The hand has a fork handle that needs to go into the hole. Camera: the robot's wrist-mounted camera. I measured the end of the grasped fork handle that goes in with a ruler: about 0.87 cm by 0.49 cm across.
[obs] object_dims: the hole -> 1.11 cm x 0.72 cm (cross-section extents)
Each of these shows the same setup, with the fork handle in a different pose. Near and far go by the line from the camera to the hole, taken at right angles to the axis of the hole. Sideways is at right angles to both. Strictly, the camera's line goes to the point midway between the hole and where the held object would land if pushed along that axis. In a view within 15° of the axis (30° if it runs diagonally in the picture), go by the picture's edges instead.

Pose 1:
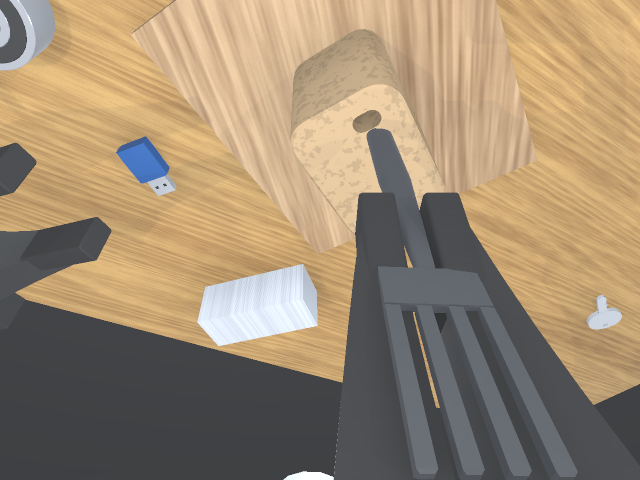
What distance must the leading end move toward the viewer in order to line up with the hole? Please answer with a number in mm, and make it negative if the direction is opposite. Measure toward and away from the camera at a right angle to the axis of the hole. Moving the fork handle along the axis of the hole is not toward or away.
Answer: -1.4
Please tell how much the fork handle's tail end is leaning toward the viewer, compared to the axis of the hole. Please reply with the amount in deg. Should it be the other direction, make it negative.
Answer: +10

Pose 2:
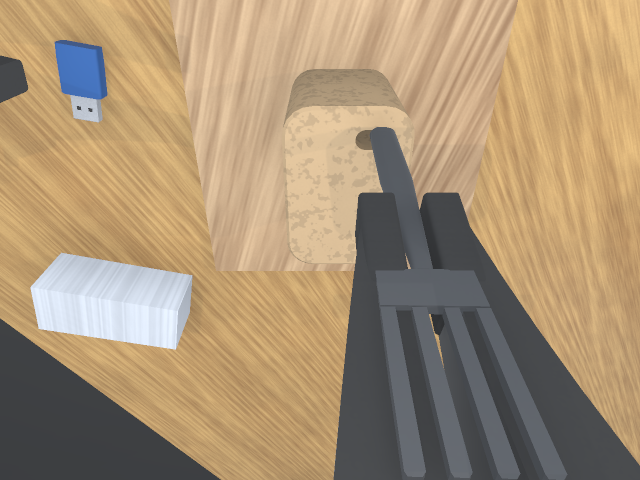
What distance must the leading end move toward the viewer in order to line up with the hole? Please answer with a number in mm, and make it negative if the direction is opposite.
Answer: -2.0
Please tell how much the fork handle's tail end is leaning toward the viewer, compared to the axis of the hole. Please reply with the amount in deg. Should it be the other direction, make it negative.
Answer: 0

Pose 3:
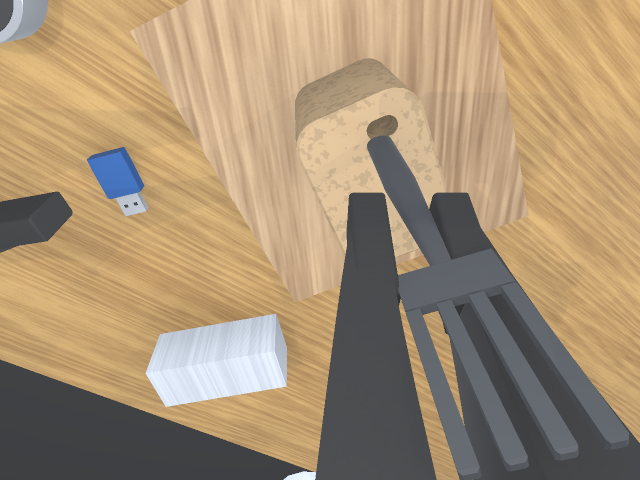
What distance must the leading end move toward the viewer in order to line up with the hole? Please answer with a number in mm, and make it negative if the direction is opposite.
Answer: +3.0
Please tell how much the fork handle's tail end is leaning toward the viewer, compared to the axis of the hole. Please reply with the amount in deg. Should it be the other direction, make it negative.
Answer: +2

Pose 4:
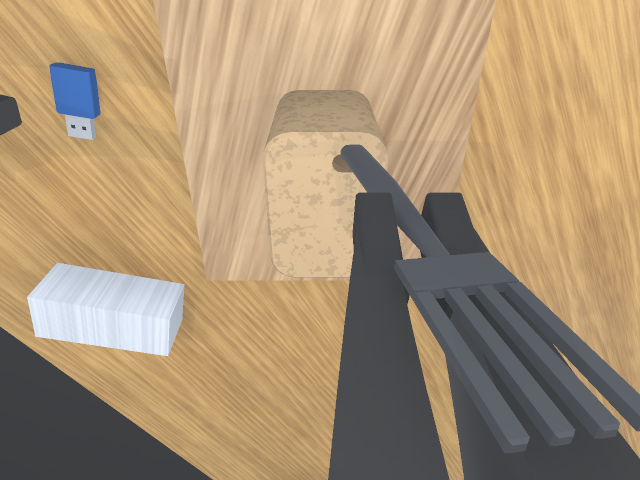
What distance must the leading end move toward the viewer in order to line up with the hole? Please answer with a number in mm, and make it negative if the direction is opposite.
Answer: -7.3
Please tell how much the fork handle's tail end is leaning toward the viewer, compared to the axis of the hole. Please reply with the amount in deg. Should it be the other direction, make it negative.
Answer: +4

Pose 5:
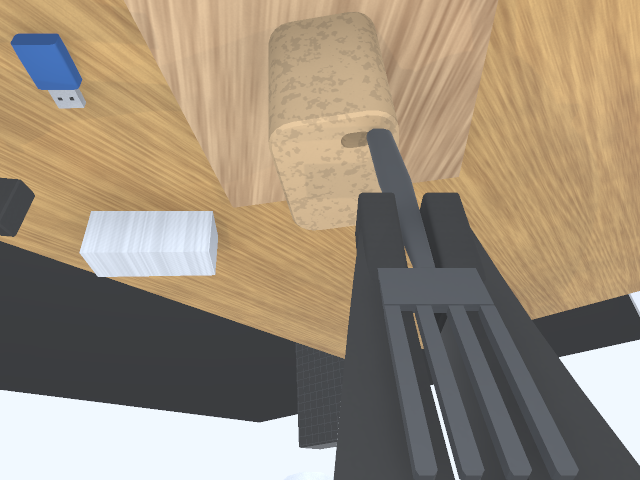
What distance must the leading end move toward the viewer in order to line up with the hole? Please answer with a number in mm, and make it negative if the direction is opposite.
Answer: -2.2
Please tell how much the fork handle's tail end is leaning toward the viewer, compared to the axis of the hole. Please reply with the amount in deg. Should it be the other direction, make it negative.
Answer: +24

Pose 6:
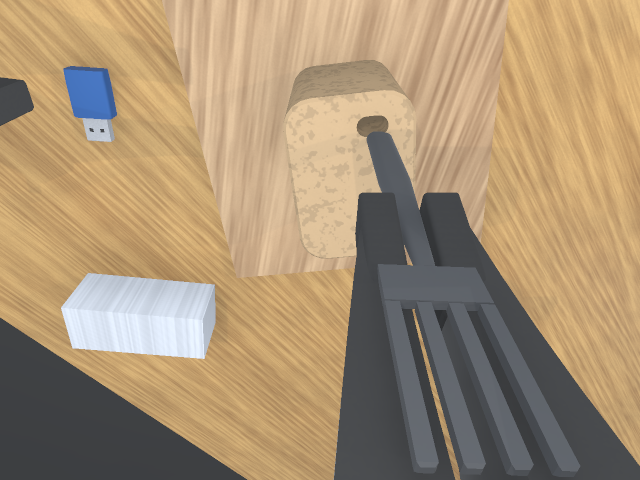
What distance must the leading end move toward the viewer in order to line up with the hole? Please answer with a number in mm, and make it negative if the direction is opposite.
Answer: +3.2
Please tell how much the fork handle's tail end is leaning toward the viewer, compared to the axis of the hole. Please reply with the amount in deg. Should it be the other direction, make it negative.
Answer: 0

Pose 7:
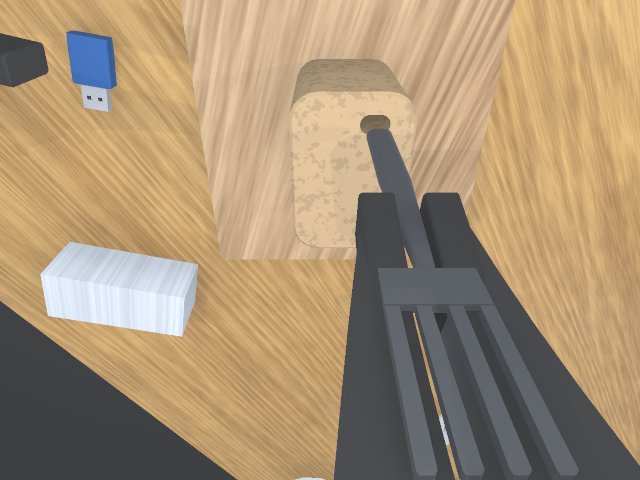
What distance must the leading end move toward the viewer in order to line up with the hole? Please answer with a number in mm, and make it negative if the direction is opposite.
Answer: 0.0
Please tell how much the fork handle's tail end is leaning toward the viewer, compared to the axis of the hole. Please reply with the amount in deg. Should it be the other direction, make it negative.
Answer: 0

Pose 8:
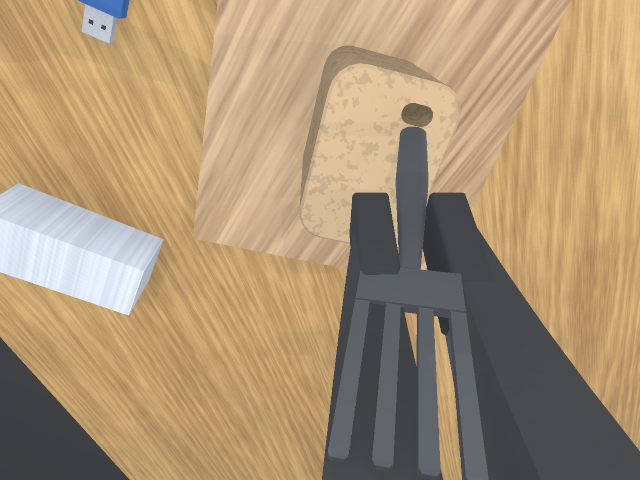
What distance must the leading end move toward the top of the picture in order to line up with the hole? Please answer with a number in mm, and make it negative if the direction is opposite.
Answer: +4.8
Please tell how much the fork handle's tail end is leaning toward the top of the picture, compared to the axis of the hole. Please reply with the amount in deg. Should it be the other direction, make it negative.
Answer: -4
